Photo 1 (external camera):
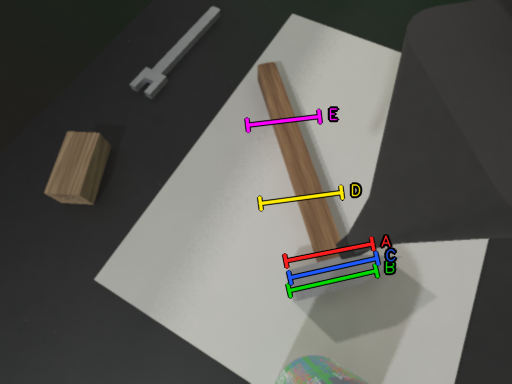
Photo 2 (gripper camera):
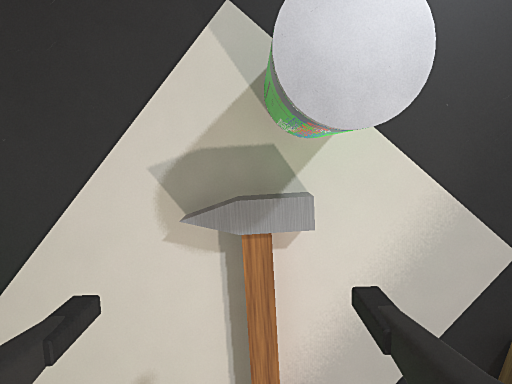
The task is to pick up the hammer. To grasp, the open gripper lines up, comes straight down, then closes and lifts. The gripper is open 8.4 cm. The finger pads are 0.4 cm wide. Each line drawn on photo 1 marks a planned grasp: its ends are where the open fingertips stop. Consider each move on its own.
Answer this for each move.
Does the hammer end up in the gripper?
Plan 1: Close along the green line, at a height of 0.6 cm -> No
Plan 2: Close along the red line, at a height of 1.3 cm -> Yes
